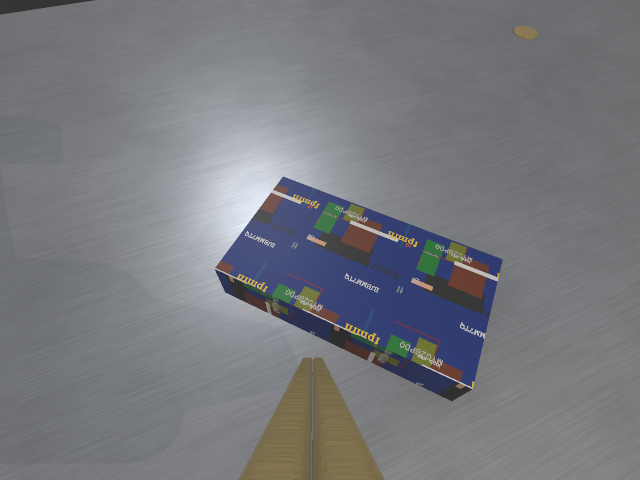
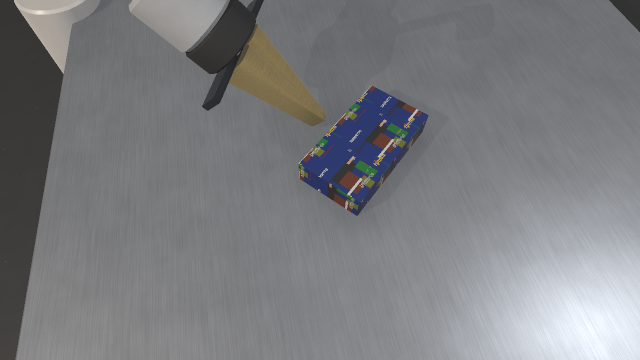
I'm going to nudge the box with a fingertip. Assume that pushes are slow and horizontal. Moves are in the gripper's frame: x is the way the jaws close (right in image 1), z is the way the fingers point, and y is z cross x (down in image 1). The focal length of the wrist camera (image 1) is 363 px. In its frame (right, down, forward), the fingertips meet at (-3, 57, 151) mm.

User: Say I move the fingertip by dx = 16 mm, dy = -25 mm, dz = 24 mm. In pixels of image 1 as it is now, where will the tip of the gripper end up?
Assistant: (346, 300)

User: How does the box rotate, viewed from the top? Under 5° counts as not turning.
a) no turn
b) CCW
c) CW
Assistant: a
